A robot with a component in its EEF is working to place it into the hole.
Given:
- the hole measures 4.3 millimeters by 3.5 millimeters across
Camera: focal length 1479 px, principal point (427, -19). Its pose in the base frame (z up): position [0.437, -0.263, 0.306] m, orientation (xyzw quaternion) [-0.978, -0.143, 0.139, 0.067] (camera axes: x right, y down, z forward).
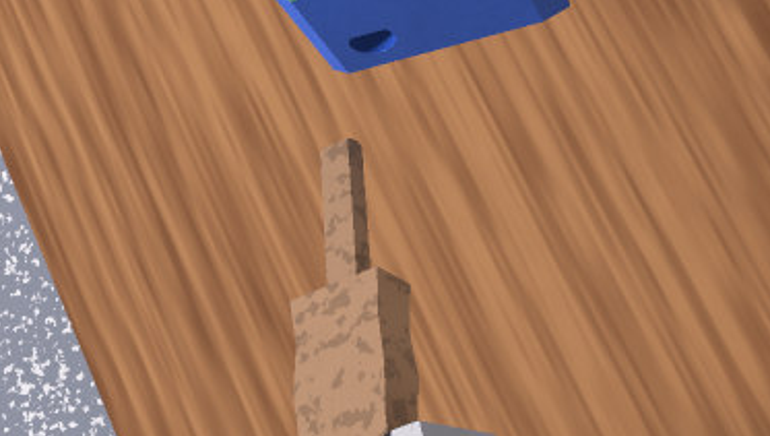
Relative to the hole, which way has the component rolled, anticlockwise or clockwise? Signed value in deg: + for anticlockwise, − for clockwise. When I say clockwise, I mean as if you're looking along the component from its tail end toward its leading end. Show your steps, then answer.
Across its leading end, its midline runs from (324, 155) to (357, 140)
Matched to the hole, that would run from (321, 153) to (360, 143)
So it's rolled about 15° anticlockwise
=> 15
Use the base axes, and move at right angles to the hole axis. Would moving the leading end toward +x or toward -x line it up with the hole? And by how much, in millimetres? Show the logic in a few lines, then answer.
Move to the right ≈ 3.7 mm, along [0.88, 0.38, -0.29]
Move further from the camera ≈ -3.8 mm, along [-0.09, -0.45, -0.89]
x: 3.7 × 0.88 + -3.8 × -0.09 = 3.6 mm
=> +x, 3.6 mm
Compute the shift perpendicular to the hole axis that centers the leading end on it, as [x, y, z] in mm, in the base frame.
[3.6, 3.1, 2.3]
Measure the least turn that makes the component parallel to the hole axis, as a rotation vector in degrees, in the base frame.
[3, 2, 0]
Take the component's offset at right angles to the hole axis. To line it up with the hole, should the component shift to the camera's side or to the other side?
the camera's side
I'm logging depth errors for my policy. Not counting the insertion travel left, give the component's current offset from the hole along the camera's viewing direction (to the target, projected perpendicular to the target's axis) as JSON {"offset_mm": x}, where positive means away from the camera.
{"offset_mm": 3.8}
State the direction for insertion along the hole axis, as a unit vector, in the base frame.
[-0.47, 0.80, -0.36]
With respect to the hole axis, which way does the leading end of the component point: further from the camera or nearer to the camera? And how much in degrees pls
Further, 3 deg
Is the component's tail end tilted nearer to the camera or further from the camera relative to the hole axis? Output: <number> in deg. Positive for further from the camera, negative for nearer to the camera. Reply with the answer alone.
-3
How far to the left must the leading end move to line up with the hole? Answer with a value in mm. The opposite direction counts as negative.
-3.7
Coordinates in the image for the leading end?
(341, 148)
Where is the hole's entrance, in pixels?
(372, 41)
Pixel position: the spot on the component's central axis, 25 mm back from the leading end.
(357, 414)
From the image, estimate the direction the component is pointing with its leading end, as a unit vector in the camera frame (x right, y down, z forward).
[-0.09, -0.79, 0.60]
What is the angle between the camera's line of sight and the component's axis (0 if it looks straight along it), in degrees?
59 deg
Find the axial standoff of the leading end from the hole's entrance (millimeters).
8.8 mm
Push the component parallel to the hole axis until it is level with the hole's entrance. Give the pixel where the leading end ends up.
(334, 65)
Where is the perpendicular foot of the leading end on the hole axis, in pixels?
(380, 124)
